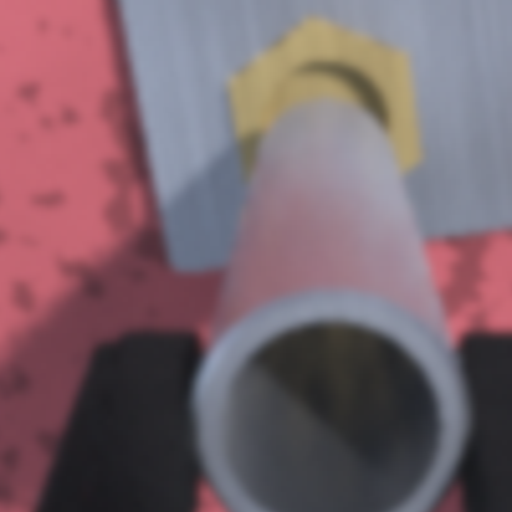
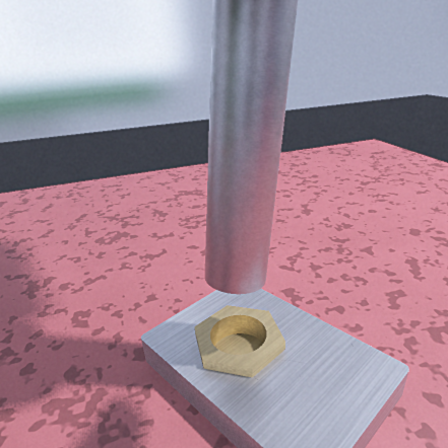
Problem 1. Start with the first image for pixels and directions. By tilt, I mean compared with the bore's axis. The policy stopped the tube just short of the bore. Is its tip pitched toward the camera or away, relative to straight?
Its tip is pitched away from the camera.
